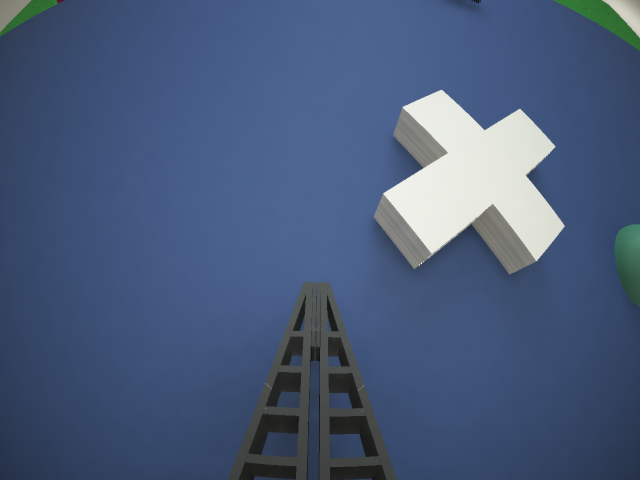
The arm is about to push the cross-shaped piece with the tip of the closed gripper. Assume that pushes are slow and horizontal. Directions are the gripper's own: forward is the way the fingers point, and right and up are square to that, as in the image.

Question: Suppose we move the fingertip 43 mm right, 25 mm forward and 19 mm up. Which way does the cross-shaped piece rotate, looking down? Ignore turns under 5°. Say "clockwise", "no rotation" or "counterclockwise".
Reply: no rotation

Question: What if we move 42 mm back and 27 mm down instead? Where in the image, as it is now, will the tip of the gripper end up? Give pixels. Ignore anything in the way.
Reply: (313, 431)
